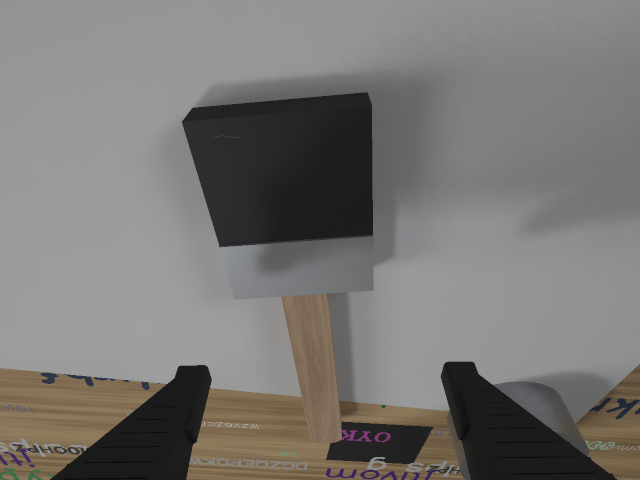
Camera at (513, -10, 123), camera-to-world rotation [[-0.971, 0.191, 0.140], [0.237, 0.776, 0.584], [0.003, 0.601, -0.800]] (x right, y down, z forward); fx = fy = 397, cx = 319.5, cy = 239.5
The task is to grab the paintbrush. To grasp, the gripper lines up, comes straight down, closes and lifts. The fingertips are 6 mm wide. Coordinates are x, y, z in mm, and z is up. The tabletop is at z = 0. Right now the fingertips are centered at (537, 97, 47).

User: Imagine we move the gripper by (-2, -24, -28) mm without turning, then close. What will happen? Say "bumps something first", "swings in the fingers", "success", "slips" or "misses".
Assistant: misses
